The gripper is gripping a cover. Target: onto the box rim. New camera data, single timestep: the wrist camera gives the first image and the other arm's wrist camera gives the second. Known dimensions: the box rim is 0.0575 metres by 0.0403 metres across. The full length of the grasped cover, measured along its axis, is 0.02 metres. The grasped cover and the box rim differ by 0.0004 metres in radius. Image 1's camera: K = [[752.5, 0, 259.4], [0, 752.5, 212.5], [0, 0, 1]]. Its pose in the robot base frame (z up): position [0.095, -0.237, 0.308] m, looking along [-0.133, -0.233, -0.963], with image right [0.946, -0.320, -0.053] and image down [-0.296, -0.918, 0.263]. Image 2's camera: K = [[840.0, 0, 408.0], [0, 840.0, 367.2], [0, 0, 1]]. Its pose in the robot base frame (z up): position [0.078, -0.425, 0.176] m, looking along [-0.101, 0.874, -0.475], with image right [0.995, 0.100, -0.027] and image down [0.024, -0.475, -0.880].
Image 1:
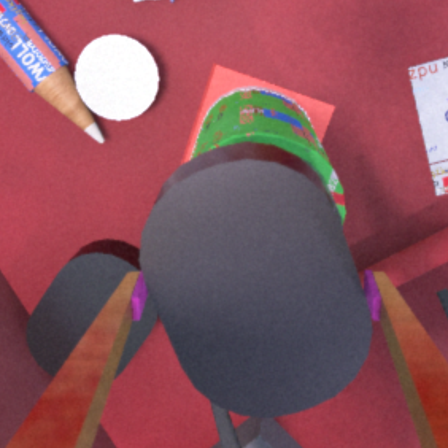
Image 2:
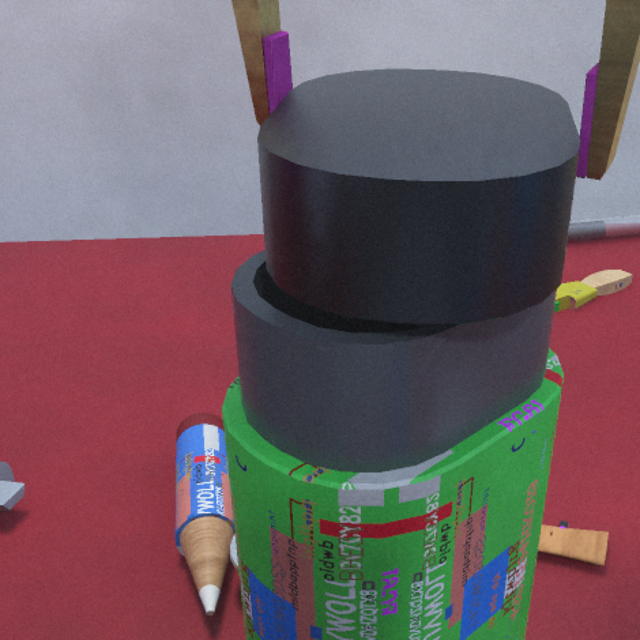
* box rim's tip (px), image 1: (251, 272)
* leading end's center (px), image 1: (256, 264)
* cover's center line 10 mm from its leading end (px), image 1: (257, 279)
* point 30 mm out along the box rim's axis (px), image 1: (253, 321)
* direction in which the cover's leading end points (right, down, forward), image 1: [-0.02, -0.29, 0.96]
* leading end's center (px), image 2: (419, 234)
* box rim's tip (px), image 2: (403, 263)
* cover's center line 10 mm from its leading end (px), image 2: (421, 176)
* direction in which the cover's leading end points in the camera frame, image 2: [-0.03, 0.85, 0.52]
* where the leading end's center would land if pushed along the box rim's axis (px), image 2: (418, 257)
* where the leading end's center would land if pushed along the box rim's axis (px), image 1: (256, 259)

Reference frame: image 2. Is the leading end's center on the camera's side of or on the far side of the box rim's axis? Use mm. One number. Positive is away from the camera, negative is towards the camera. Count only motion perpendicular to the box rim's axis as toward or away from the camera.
2.7

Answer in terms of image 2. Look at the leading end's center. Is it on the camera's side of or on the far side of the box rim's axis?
far side

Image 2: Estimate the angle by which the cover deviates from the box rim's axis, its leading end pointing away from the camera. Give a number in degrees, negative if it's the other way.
0

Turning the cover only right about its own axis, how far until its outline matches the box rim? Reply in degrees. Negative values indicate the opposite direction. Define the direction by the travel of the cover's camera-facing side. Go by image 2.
-39

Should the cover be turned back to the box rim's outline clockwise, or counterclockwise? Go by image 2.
clockwise

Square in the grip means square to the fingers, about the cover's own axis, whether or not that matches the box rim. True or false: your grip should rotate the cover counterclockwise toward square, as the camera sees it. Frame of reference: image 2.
False

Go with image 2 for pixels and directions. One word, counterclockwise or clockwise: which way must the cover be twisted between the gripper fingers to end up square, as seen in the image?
clockwise

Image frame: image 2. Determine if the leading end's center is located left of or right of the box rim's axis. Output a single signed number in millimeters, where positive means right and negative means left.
2.6
